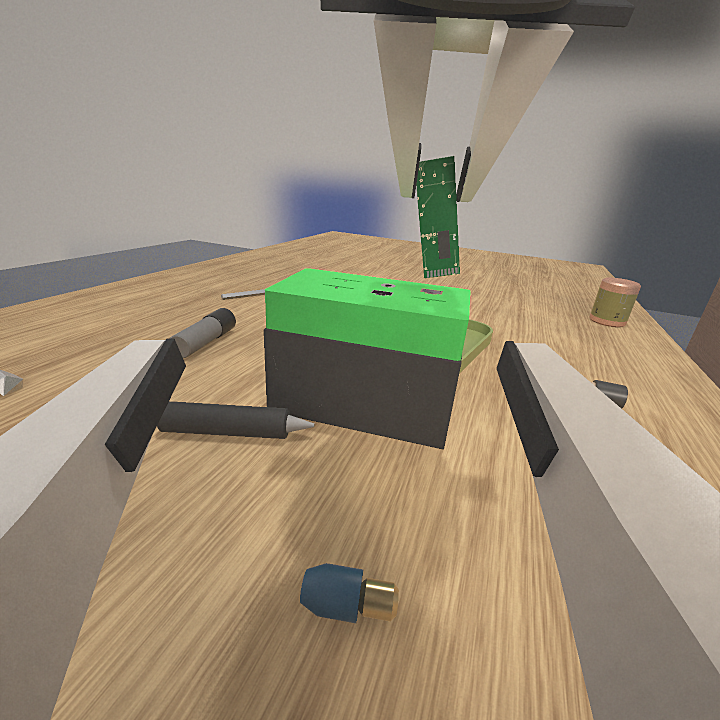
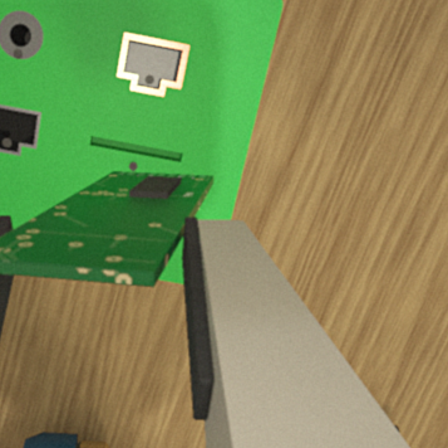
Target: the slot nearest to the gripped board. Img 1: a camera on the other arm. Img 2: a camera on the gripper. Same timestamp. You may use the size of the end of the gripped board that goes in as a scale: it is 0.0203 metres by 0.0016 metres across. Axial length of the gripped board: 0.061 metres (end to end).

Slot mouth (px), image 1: (428, 299)
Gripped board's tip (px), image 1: (441, 275)
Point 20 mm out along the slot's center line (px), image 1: (433, 265)
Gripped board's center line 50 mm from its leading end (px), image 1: (435, 181)
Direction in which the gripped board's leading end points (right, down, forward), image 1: [0.15, 0.90, 0.40]
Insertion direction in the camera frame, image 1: [-0.07, 0.90, 0.43]
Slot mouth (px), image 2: (136, 149)
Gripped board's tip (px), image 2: (162, 177)
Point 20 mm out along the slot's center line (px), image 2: (136, 163)
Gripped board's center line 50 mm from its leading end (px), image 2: (87, 244)
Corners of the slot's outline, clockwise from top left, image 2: (91, 135), (183, 153), (181, 162), (89, 145)
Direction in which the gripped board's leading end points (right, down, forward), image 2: [0.23, -0.27, 0.93]
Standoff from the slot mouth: 15 mm
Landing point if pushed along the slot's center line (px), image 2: (160, 164)
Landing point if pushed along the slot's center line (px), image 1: (437, 301)

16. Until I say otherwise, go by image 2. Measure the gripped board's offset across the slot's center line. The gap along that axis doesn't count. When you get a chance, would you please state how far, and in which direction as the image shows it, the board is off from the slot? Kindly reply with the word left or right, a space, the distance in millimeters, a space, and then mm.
right 5 mm

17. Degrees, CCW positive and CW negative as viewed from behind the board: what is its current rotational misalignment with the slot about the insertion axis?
10°

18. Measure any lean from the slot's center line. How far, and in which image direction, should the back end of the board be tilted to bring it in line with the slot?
13° to the right

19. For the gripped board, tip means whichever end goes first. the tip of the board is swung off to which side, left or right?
right

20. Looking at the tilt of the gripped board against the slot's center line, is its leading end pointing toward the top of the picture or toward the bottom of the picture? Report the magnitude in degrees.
Down, 1°

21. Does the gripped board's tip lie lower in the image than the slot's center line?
Yes
